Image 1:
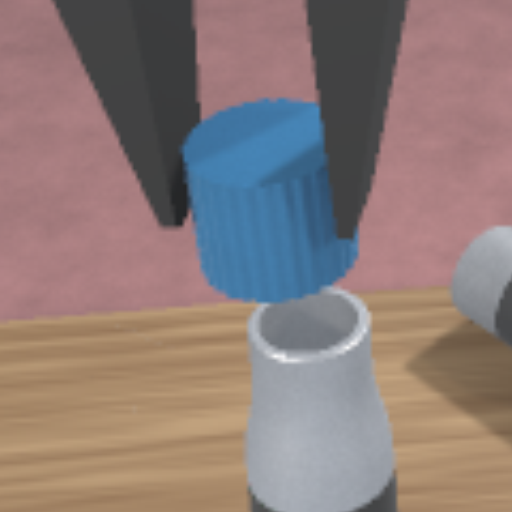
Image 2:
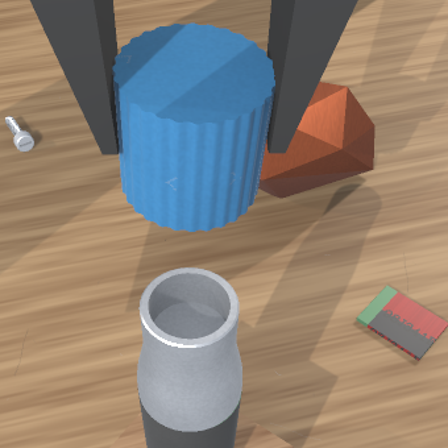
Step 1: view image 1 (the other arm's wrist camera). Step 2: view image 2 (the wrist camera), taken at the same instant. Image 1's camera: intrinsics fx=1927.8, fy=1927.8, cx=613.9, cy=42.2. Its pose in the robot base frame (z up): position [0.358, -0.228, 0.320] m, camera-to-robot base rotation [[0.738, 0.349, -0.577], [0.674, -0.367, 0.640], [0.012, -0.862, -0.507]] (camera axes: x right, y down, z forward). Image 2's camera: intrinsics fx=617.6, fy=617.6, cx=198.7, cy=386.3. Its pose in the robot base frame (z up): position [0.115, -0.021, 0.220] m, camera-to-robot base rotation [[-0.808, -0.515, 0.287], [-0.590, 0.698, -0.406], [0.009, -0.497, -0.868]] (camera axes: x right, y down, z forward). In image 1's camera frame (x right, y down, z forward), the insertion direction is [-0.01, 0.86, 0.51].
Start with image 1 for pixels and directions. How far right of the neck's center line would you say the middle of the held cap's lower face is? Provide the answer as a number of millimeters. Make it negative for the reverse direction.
-3

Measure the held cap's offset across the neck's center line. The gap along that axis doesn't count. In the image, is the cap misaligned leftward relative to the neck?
Yes

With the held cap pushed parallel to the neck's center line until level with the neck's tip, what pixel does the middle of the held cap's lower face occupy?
[290, 363]

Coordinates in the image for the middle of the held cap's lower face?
[280, 254]

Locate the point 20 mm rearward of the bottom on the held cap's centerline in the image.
[264, 143]

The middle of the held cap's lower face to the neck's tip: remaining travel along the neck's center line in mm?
21 mm

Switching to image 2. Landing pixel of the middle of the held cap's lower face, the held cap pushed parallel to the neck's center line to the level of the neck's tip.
[190, 262]

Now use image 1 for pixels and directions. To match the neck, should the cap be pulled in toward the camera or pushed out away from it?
Pushed out

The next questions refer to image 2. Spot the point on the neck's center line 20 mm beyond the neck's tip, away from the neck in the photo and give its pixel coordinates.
[188, 231]

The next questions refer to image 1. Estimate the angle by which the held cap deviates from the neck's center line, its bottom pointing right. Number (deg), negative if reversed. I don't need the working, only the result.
2

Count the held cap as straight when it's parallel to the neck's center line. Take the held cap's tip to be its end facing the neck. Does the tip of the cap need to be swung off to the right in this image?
No.

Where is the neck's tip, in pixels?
[308, 320]

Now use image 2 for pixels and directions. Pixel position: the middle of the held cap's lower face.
[189, 181]

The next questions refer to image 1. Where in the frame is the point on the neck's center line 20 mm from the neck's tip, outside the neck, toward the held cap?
[299, 219]

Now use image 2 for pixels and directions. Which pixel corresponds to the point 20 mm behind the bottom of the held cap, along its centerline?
[194, 72]

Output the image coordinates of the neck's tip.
[189, 304]
